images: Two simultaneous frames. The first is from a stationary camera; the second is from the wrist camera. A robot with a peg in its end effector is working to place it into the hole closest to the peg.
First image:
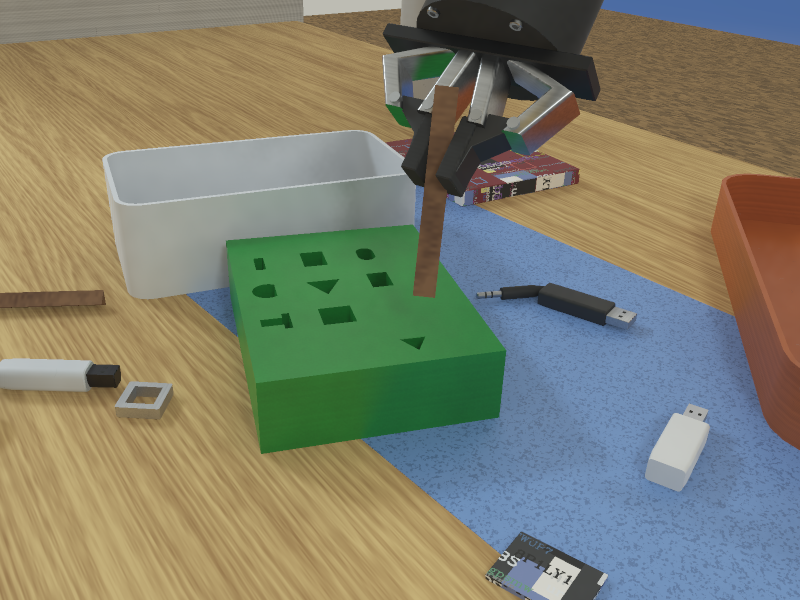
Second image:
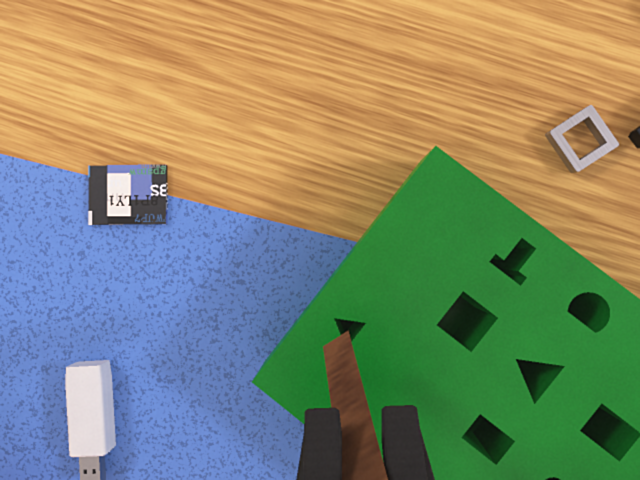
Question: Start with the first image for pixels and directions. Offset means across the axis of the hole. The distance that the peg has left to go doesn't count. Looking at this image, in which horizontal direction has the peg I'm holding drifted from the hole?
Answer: To the right.
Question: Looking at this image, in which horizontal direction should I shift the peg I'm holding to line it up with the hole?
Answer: To the left.
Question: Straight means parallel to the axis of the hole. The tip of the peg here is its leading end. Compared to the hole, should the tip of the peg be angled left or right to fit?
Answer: Right.
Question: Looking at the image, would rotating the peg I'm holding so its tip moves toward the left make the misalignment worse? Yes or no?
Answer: Yes
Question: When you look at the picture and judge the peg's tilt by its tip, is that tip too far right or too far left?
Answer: The tip is too far left.
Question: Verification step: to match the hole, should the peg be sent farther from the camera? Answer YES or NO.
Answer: YES
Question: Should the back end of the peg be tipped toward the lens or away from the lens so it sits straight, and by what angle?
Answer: Toward the lens, 14.8°
